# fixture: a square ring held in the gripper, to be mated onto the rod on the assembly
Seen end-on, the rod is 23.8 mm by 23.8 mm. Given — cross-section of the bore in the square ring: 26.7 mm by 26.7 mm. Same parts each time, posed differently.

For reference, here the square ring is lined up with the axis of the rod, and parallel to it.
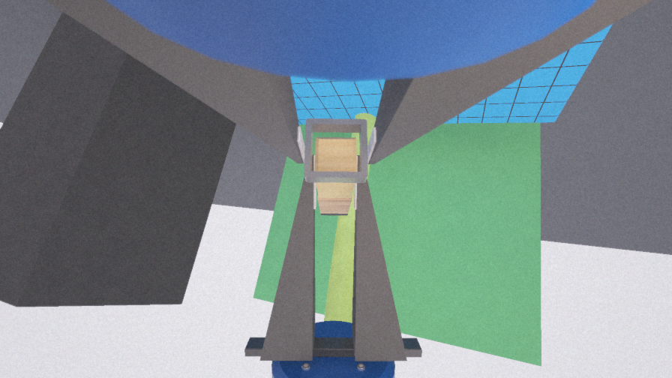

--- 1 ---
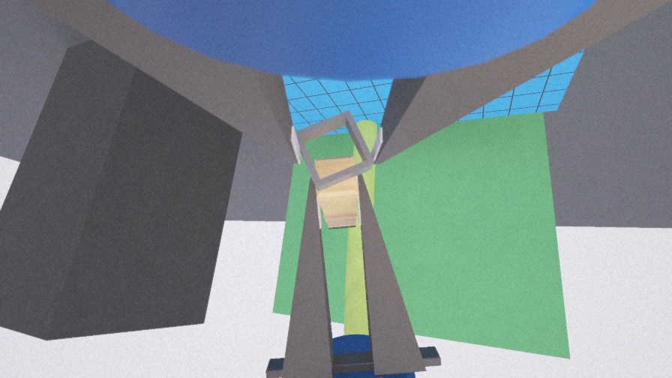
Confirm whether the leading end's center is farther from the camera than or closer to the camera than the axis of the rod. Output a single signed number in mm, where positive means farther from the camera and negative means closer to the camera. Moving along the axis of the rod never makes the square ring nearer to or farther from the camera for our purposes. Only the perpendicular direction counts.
9.7

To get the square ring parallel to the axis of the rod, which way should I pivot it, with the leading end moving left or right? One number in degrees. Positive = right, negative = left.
3
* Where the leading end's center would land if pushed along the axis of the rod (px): (334, 159)

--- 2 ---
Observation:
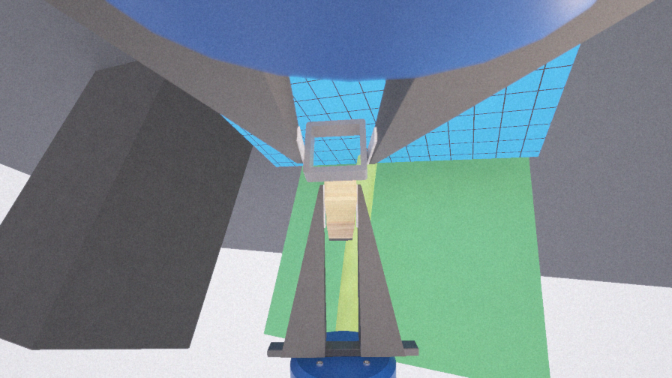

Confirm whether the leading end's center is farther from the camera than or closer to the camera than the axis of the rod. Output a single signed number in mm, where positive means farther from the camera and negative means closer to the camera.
-4.8

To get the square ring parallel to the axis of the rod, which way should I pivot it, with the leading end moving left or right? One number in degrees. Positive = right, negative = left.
-5

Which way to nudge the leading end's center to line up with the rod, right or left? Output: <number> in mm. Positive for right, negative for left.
1.9
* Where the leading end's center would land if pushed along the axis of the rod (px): (337, 190)

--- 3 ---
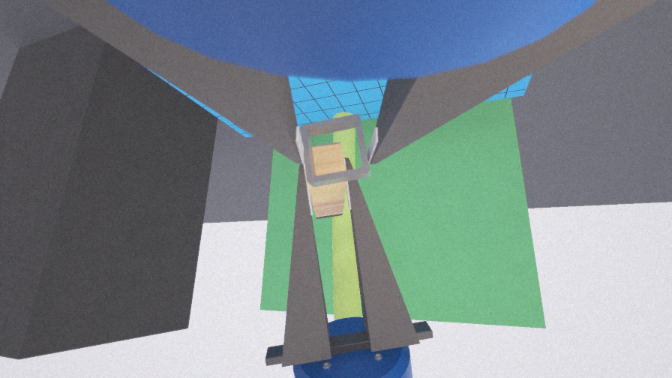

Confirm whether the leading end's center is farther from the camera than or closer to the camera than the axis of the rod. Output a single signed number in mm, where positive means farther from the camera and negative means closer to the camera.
0.6

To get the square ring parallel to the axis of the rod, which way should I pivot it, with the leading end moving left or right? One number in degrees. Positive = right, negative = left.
-9

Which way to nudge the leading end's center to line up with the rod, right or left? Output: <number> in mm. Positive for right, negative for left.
-7.1
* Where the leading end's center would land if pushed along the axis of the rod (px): (336, 160)

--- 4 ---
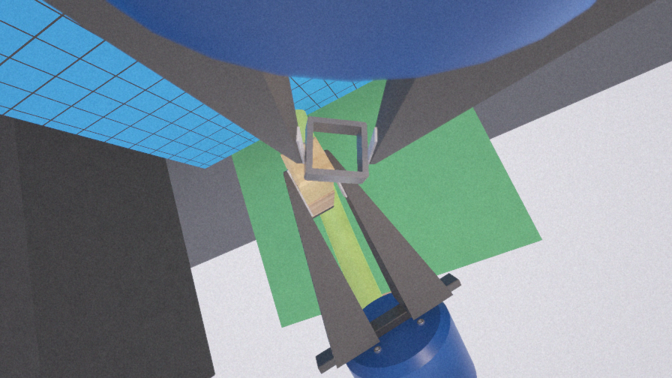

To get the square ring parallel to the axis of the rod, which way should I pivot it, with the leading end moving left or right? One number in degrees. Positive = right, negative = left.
11

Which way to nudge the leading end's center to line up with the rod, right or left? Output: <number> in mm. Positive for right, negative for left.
-15.8
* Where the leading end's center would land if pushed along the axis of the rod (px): (333, 159)
